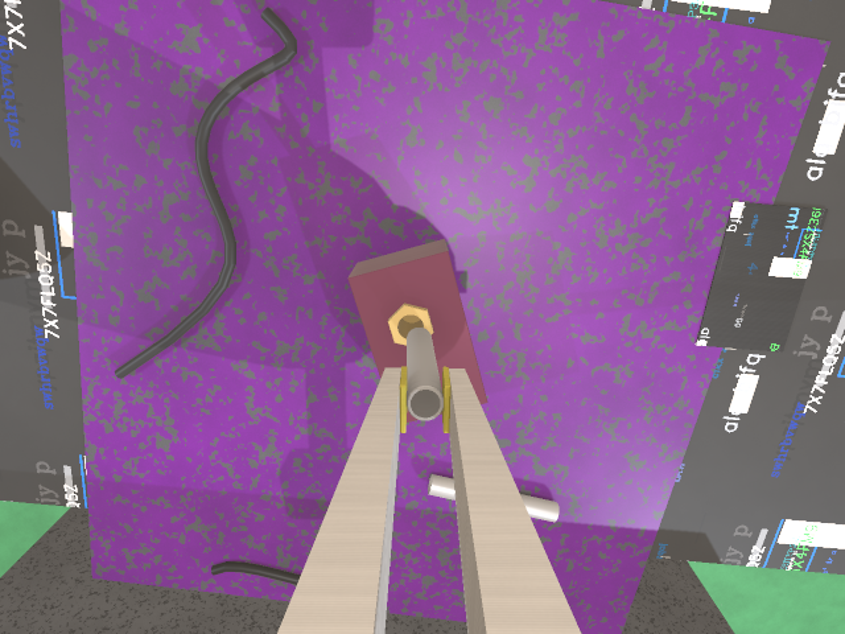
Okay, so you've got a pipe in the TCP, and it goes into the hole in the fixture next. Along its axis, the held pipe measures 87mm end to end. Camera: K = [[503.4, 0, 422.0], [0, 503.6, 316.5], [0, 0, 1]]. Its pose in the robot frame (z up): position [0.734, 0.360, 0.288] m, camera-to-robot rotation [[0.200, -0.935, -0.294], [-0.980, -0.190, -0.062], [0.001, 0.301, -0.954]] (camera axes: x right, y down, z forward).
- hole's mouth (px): (410, 327)
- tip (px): (419, 339)
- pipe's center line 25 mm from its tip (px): (420, 353)
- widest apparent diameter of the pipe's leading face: 25 px
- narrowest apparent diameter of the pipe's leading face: 24 px
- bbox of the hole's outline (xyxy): [397, 314, 423, 339]
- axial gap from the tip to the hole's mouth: 2 mm
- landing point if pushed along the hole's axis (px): (419, 338)
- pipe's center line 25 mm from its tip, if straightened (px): (418, 358)
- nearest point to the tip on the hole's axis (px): (410, 328)

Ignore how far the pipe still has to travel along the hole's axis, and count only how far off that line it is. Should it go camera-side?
Yes.

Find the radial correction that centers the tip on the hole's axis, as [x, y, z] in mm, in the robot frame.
[4.9, 5.4, 0.0]

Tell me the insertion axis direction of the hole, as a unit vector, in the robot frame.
[0.00, 0.00, -1.00]

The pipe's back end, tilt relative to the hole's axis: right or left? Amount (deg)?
1° right

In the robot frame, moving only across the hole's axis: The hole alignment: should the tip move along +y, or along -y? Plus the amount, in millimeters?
5 mm +y

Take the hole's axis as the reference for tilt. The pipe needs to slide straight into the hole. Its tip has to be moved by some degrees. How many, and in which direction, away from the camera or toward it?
5 degrees, toward the camera.

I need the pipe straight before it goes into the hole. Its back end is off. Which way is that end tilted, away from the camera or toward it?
Toward the camera.

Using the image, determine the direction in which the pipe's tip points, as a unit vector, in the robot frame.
[-0.10, 0.01, -1.00]
